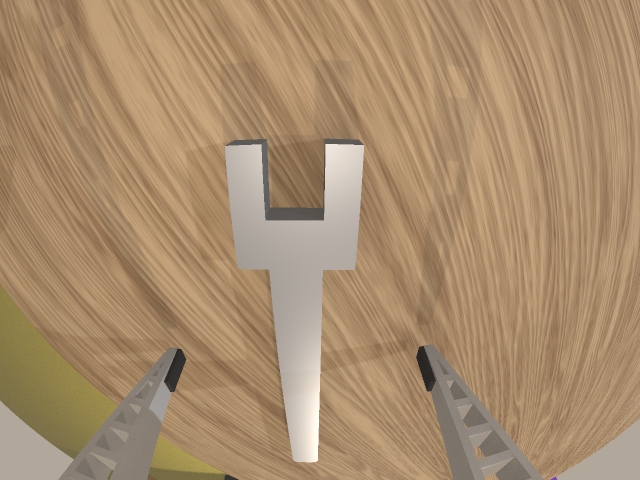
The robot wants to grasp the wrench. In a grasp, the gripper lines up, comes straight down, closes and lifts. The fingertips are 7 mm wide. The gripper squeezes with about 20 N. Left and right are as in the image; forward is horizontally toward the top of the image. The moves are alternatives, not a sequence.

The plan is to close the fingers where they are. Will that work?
Yes

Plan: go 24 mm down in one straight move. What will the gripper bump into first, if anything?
The table

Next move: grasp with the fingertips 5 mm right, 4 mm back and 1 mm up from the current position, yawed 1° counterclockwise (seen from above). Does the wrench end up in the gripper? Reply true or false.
true

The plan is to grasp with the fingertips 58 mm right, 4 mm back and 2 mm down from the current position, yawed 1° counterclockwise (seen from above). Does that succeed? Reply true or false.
false

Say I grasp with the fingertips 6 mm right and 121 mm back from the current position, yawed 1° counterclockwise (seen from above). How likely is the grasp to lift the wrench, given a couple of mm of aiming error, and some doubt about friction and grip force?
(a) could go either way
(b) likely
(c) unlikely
c

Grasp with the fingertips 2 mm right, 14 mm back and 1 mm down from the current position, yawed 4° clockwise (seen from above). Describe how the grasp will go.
It's held firmly, and lifts cleanly.

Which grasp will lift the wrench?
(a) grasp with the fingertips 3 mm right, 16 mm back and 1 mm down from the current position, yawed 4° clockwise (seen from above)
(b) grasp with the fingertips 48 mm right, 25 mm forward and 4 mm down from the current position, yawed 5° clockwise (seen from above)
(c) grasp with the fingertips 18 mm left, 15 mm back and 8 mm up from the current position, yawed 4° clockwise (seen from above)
(a)

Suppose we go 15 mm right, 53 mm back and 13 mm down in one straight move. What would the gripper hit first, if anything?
The table
